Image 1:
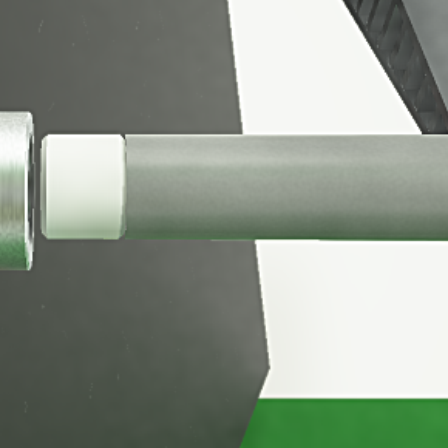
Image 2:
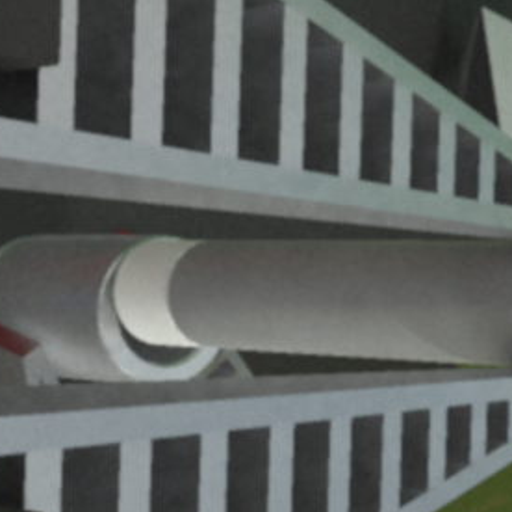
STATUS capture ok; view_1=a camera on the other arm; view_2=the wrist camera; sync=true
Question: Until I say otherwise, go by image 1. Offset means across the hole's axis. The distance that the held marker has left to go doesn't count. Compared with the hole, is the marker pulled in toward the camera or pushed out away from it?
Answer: Pushed out
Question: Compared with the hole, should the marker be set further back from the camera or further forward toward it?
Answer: Further forward
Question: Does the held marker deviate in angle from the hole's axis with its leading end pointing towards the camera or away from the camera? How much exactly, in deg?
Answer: 0°
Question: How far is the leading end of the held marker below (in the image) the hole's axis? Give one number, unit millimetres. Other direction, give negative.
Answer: -0.9
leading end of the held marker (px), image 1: [42, 186]
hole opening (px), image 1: [31, 191]
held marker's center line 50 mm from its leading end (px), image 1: [322, 187]
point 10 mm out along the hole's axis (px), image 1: [87, 191]
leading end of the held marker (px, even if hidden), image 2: [158, 292]
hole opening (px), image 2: [168, 310]
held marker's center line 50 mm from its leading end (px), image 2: [363, 298]
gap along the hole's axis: 1.8 mm
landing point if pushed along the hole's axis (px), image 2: [151, 292]
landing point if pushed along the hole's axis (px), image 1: [32, 186]
